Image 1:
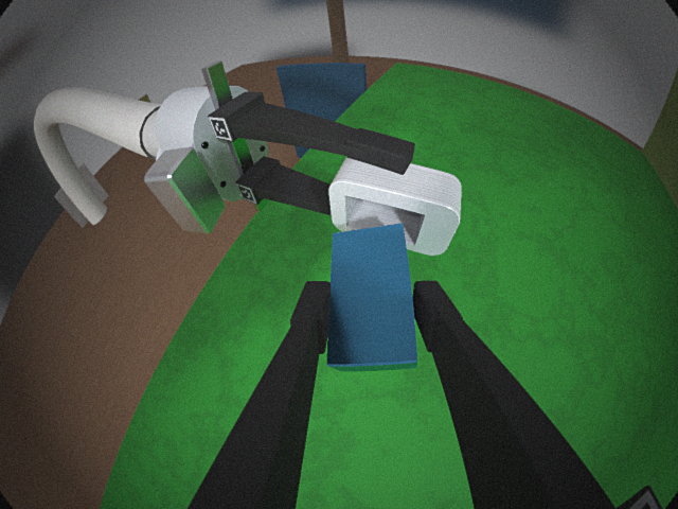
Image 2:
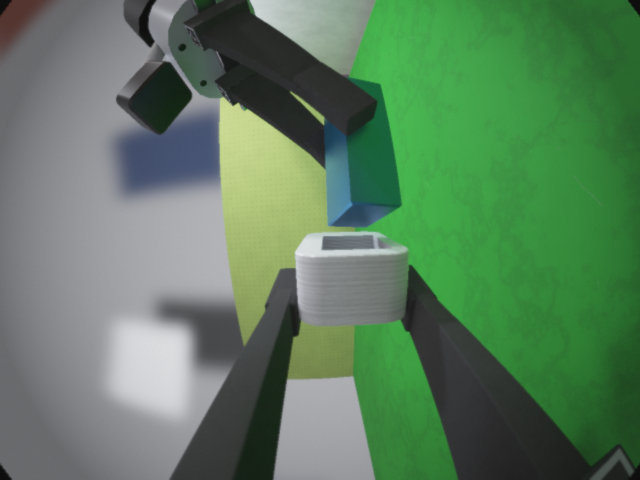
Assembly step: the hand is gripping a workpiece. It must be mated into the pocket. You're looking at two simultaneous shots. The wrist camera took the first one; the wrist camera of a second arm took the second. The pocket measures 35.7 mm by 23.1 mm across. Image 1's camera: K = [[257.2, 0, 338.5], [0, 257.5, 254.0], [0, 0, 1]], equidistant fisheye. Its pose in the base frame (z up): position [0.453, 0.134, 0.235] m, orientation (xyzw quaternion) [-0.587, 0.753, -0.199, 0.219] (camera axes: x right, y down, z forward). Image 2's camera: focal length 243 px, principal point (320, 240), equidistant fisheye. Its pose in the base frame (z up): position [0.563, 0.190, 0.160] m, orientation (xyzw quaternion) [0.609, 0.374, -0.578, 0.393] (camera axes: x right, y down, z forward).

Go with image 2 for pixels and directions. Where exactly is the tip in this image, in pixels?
(360, 218)
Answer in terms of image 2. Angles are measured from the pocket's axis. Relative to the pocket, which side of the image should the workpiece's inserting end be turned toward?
Left
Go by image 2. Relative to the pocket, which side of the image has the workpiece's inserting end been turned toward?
Right
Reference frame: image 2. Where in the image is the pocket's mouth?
(352, 241)
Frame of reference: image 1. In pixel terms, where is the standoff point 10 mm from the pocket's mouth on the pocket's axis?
(376, 238)
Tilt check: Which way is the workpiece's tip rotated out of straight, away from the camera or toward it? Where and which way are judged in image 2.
The tip is rotated 18.0° toward the camera.
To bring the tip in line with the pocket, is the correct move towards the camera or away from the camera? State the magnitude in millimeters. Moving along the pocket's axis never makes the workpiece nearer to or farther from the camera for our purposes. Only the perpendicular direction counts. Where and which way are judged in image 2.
away, 2 mm
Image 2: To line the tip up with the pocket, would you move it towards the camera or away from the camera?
away
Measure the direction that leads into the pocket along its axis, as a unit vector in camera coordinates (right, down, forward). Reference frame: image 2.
[0.03, 0.99, 0.14]
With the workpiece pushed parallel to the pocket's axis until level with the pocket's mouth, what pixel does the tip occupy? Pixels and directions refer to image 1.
(376, 224)
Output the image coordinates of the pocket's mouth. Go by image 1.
(382, 221)
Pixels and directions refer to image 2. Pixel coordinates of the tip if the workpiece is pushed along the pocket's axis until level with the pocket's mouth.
(360, 242)
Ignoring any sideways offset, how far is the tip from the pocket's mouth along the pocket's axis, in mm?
9 mm
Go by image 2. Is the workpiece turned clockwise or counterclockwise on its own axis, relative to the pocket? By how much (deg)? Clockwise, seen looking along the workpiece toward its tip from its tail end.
counterclockwise, 13.7°
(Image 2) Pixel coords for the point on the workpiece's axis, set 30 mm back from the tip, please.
(354, 148)
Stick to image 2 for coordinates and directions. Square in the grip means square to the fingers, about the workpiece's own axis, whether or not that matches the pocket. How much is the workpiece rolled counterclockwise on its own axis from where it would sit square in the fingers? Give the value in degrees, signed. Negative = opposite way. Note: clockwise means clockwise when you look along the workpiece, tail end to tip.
13.7
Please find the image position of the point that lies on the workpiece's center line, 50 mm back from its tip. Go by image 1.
(374, 350)
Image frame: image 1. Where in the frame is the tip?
(371, 238)
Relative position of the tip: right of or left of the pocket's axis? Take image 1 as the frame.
left
